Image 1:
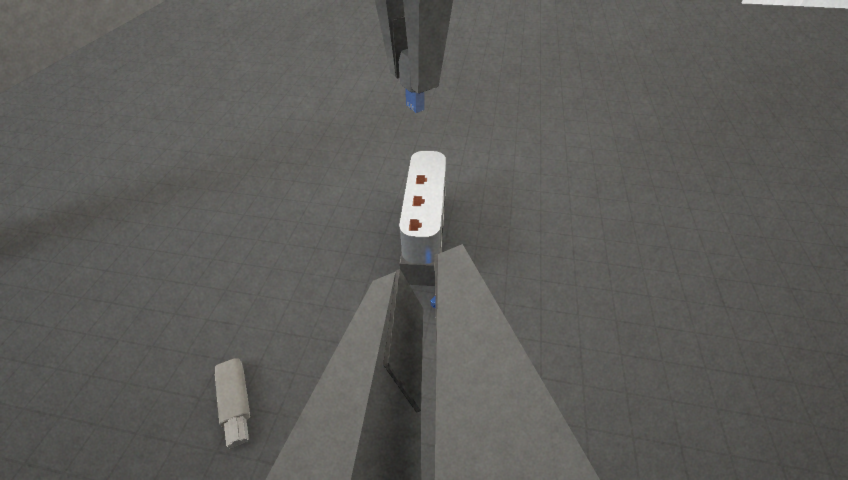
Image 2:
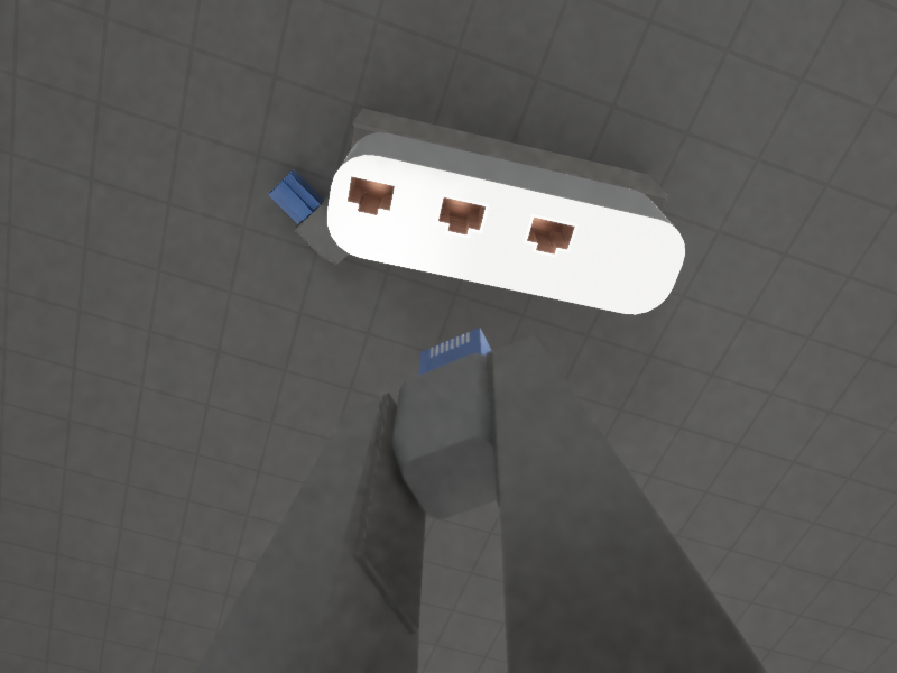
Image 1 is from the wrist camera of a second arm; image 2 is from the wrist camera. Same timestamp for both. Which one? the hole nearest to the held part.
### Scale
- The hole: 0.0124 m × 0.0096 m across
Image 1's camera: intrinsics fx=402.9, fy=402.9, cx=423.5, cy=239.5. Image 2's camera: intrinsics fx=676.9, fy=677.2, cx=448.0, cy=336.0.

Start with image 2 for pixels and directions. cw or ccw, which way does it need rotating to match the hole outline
cw
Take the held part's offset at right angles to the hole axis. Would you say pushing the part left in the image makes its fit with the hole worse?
Yes
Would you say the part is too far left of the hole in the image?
Yes
